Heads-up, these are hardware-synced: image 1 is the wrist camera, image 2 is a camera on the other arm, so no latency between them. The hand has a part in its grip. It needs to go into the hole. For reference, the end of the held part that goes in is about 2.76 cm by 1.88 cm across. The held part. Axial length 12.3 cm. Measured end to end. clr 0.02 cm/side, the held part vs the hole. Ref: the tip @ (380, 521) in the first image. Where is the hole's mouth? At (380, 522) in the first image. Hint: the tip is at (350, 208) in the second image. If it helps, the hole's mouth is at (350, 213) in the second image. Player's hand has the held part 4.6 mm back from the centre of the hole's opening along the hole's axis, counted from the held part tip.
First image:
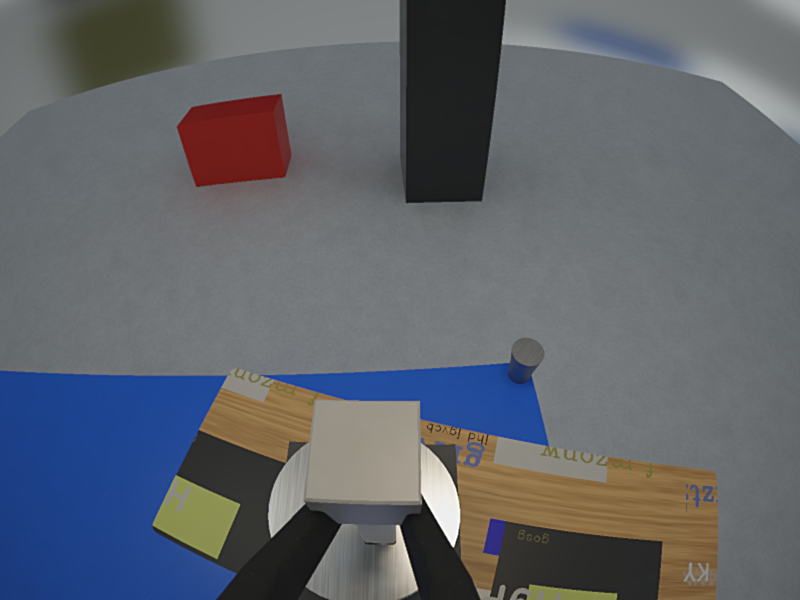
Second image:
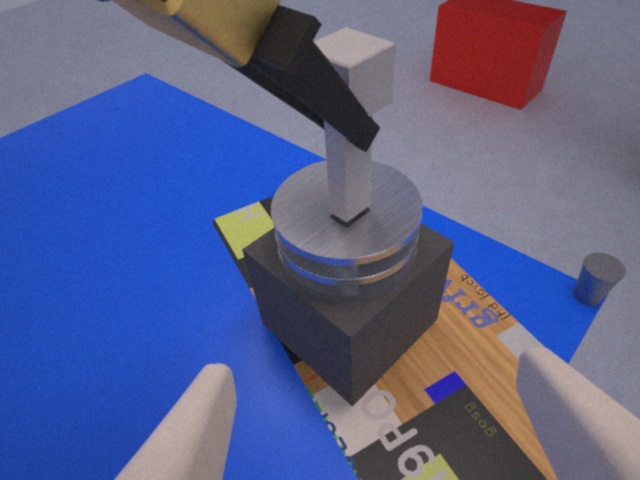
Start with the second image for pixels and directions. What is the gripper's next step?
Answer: It's lined up and straight, so push it straight in.
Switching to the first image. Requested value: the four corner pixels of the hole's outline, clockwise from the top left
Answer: (365, 500), (396, 501), (396, 544), (364, 544)
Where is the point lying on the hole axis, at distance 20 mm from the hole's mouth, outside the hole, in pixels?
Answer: (379, 515)
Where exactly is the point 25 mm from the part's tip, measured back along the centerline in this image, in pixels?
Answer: (378, 512)
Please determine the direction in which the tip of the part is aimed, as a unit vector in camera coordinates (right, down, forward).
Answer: [0.00, 0.65, 0.76]
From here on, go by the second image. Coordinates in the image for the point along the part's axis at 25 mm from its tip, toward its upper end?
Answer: (349, 182)
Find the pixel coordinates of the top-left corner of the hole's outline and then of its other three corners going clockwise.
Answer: (328, 216), (353, 198), (371, 209), (346, 228)
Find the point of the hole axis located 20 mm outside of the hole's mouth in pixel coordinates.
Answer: (349, 193)
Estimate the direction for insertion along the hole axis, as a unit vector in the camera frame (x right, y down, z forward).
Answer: [0.06, 0.69, 0.72]
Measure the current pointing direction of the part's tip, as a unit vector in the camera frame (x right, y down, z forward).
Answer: [0.06, 0.69, 0.72]
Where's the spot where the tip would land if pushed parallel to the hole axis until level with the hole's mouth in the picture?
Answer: (350, 213)
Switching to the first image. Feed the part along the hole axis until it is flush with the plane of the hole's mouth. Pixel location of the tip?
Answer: (380, 522)
